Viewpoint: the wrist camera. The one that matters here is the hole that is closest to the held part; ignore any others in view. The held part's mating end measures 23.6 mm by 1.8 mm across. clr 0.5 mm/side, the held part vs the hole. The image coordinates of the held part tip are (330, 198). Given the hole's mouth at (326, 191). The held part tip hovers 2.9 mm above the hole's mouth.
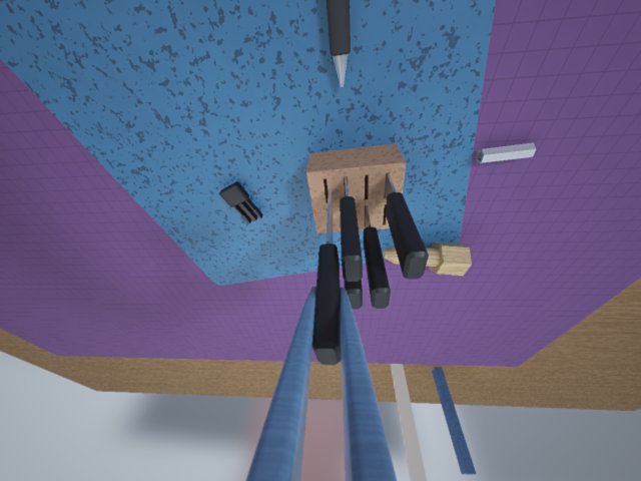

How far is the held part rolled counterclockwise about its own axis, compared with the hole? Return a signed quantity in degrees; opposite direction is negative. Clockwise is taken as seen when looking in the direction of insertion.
1.2
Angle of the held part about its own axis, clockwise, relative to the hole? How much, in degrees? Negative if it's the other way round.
-1.2
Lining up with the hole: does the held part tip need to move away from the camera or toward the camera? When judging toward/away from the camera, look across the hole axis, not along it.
Toward
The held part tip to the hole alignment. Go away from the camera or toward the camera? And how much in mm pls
Toward, 5 mm
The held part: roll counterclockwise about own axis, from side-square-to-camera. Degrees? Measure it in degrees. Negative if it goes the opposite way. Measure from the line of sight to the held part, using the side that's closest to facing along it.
7.8
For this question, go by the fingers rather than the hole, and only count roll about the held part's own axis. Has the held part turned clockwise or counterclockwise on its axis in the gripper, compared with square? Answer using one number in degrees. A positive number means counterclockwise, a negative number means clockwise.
7.4
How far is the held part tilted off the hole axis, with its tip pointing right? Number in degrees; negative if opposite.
0.0
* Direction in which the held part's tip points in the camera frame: [0.05, -0.67, 0.74]
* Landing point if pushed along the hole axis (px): (330, 196)
